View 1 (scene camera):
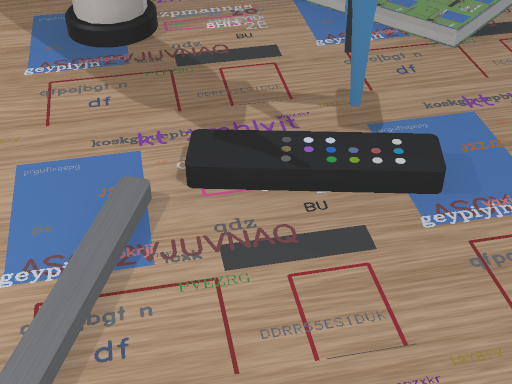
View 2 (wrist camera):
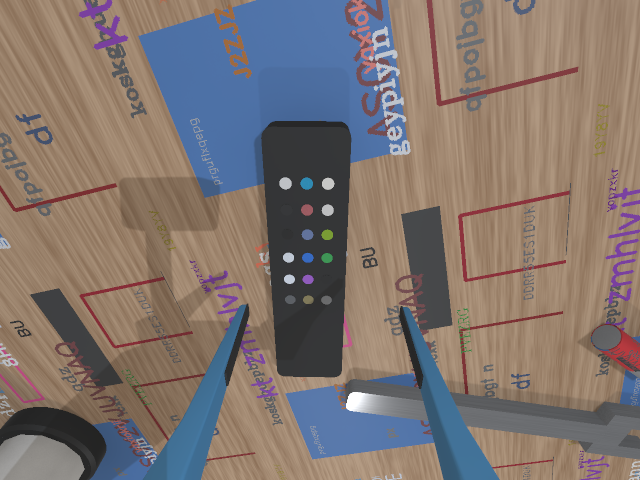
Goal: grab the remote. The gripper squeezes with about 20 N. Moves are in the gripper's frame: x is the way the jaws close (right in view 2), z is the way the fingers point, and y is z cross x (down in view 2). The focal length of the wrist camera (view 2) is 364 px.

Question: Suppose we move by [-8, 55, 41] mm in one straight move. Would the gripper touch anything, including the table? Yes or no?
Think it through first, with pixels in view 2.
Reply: Path of the gripper's tip: [324, 310] to [311, 339]
Height above the table: 84 mm to 43 mm
Nothing is in the way.
Answer: No

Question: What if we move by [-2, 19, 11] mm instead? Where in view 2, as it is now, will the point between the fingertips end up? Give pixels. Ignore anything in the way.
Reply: [319, 326]

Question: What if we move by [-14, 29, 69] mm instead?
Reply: [303, 279]

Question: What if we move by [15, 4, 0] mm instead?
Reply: [358, 317]

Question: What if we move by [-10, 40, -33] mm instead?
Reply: [299, 435]

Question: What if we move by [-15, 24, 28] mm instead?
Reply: [296, 312]

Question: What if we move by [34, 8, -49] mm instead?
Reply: [423, 420]

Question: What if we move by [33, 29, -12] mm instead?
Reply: [395, 377]

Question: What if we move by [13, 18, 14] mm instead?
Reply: [349, 321]
